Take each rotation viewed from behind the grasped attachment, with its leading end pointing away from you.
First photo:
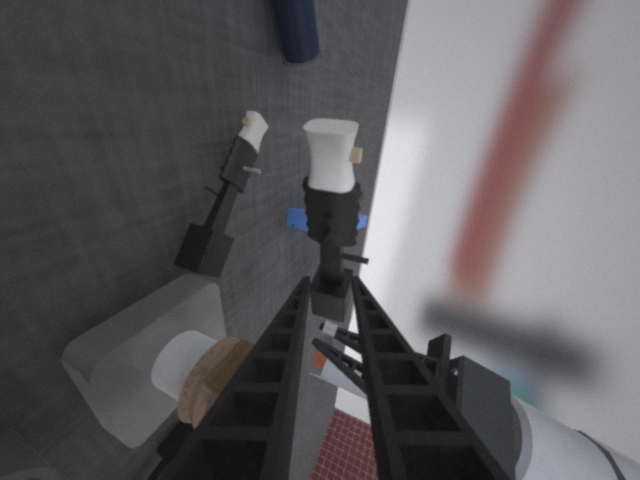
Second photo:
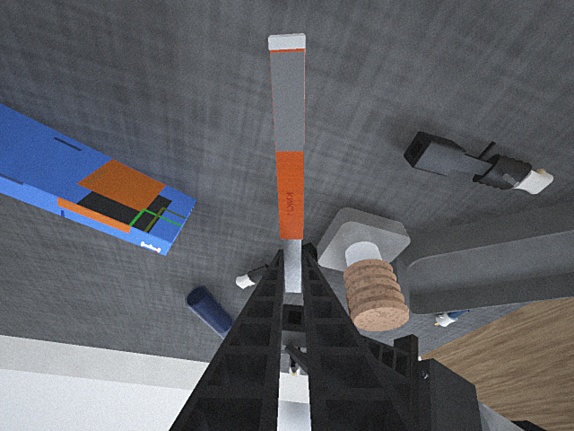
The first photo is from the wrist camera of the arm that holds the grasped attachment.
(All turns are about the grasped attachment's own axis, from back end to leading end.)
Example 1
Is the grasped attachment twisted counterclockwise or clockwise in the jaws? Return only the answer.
clockwise

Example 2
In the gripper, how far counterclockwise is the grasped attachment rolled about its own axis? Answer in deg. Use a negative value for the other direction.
-18
